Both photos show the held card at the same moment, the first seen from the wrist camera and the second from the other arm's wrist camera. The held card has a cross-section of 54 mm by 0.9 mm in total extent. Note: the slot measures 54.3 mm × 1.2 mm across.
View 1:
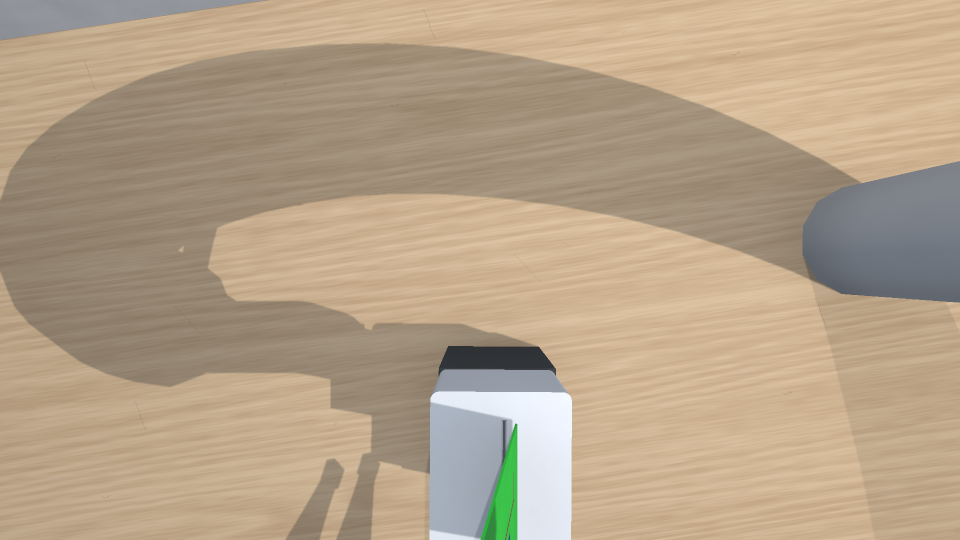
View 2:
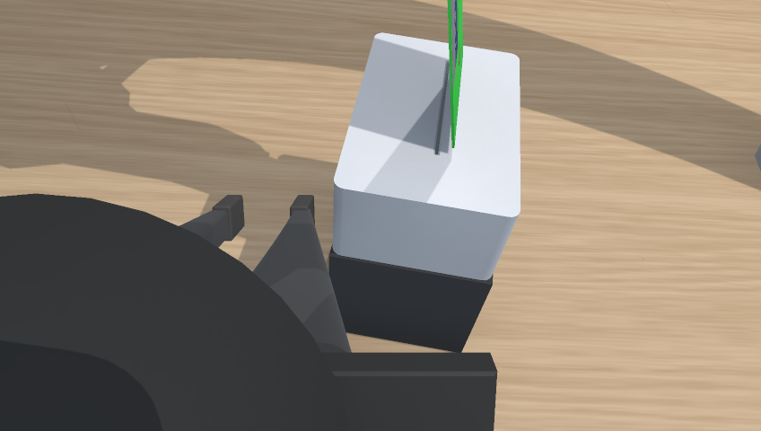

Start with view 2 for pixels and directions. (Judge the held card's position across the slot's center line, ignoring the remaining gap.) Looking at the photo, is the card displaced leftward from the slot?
No

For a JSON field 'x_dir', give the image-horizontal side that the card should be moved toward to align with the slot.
left

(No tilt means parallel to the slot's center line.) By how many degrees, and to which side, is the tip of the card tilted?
12° to the right

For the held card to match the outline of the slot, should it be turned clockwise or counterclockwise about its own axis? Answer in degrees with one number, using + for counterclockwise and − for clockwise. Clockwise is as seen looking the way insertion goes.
0
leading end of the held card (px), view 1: (516, 486)
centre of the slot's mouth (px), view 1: (504, 483)
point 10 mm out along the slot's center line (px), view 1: (505, 496)
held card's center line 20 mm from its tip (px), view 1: (510, 514)
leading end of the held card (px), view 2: (457, 98)
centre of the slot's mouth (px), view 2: (443, 103)
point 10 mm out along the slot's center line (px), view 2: (447, 82)
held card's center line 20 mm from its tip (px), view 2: (457, 52)
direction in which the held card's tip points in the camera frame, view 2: [0.12, 0.64, 0.76]
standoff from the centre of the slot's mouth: 3.1 mm
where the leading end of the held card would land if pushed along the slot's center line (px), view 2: (456, 105)
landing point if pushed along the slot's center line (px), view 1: (515, 482)
